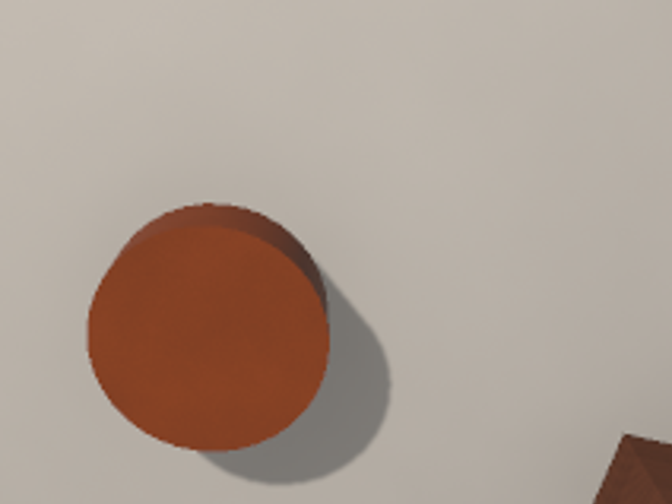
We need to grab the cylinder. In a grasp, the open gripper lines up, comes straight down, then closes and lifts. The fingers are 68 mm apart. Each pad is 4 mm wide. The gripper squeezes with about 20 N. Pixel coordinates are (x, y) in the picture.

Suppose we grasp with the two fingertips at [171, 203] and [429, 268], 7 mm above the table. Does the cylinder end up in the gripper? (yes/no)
no
